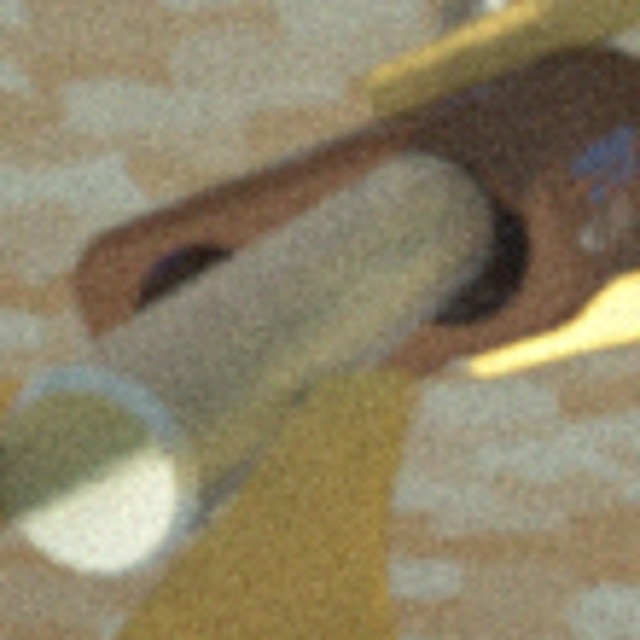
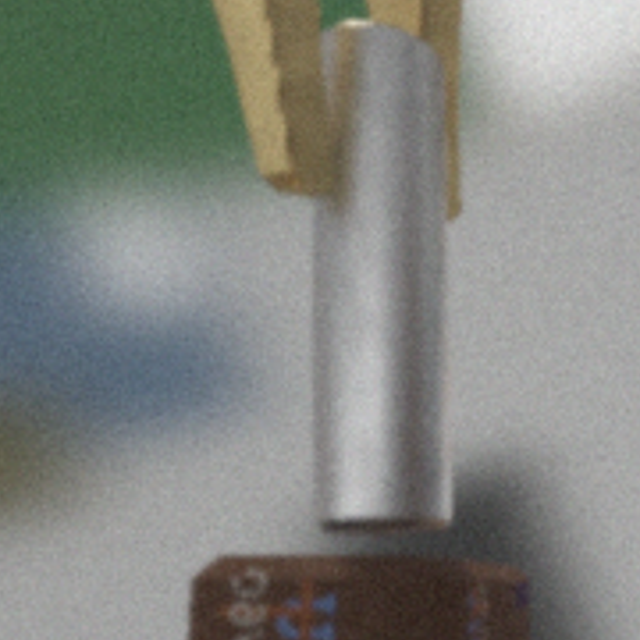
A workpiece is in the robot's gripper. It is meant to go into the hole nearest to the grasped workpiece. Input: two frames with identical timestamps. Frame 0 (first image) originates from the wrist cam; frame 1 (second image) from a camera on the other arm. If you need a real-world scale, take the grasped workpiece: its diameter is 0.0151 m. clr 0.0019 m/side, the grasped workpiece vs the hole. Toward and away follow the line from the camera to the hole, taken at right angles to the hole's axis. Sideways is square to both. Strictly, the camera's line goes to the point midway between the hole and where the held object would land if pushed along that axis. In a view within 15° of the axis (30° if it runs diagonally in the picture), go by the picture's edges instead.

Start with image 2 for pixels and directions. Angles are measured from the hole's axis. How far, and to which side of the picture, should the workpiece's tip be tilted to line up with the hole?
2.5° to the left
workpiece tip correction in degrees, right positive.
-2.5
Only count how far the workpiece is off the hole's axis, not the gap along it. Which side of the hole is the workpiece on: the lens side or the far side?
the lens side
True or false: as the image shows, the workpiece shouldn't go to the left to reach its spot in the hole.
False
